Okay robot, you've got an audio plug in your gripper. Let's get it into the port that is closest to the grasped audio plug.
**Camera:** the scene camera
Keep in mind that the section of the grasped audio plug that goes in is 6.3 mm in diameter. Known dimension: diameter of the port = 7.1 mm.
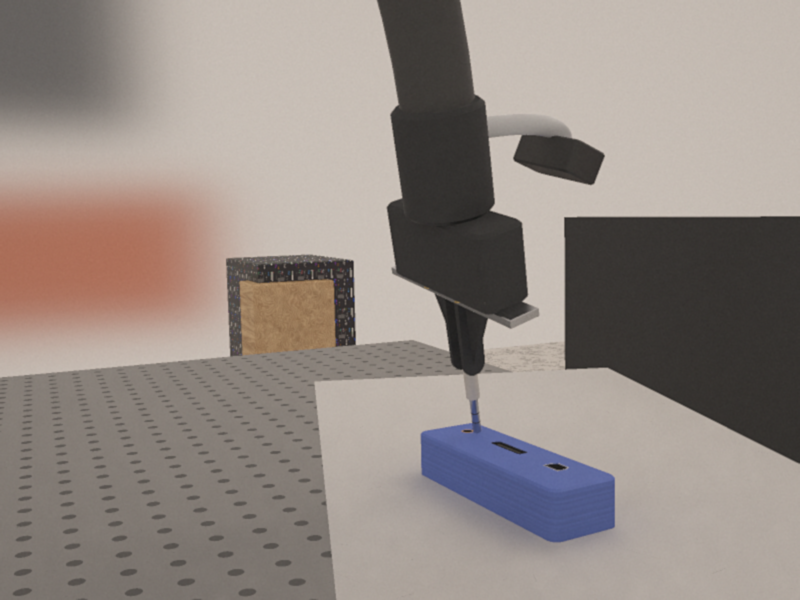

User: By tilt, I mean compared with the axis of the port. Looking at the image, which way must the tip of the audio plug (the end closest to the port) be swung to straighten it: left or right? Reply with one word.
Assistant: left

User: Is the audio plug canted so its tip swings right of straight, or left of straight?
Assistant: Right

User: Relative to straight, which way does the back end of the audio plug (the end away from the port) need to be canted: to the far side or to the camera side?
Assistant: Far side

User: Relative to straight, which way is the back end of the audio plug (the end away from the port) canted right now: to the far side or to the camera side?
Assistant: Camera side

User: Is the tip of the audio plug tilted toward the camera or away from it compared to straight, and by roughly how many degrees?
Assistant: Away from the camera, 19°

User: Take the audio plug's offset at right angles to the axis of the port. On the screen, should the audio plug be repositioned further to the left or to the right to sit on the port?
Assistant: It should be repositioned further to the left.

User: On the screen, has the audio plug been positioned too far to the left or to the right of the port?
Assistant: It has been positioned too far to the right.
